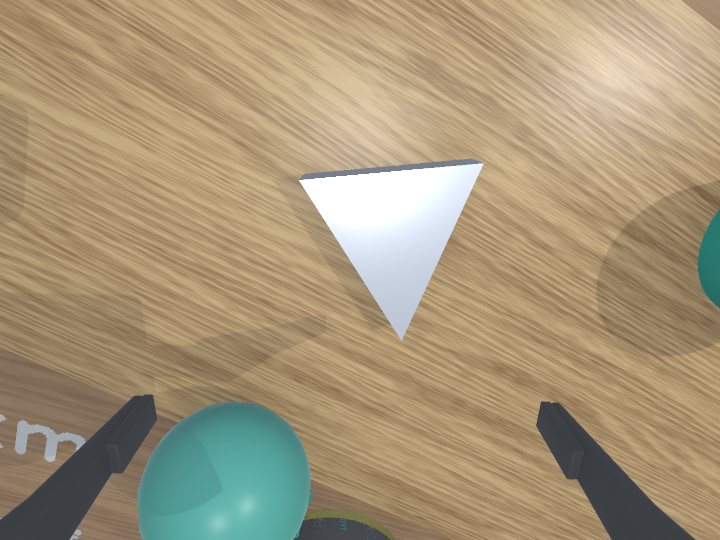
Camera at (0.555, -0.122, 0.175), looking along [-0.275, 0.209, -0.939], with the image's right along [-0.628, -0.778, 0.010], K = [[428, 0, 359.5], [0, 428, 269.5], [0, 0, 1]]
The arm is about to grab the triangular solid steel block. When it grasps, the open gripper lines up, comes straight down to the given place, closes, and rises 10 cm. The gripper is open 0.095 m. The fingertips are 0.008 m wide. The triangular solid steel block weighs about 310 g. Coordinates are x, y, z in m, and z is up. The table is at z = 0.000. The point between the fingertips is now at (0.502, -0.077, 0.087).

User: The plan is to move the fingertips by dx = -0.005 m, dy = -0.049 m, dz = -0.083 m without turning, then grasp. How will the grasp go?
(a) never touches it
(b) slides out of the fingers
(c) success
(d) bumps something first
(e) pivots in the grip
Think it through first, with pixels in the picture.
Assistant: Open fingertips: (336, 221) and (566, 227)
Their height above the table: 0.005 m
Way in: a finger hits the triangular solid steel block at (333, 234).
Answer: d

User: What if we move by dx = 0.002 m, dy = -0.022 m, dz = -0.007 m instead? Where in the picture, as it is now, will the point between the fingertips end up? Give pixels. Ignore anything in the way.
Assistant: (410, 337)

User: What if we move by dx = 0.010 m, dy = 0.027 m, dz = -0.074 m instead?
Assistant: (287, 313)

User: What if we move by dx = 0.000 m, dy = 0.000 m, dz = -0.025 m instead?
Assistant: (349, 356)

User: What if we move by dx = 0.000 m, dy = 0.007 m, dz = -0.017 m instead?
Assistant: (331, 383)

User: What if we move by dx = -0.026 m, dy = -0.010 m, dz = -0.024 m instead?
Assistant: (428, 395)

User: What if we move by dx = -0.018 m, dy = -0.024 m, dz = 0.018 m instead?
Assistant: (490, 458)

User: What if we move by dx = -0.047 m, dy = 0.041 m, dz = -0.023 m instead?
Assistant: (344, 512)

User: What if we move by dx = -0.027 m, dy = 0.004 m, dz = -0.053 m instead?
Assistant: (386, 370)
